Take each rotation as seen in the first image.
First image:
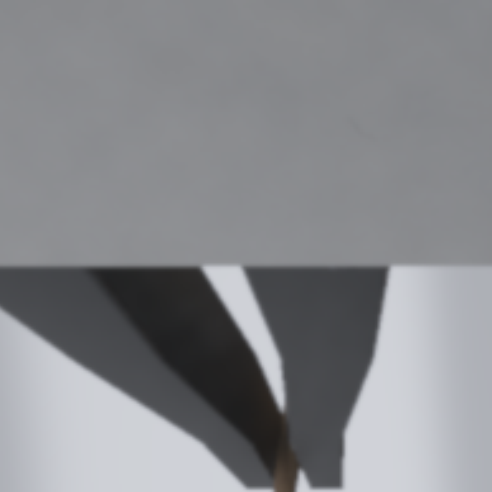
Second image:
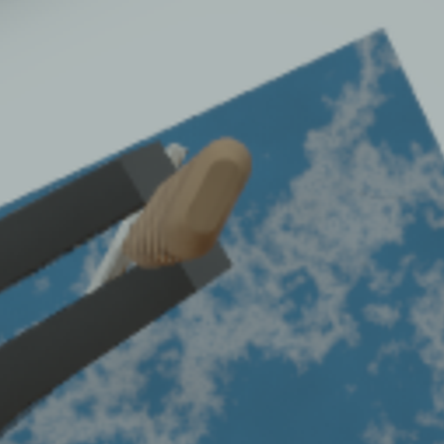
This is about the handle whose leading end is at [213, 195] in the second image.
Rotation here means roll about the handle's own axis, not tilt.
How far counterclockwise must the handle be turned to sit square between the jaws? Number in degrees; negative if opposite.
31.9
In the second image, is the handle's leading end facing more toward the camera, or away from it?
toward
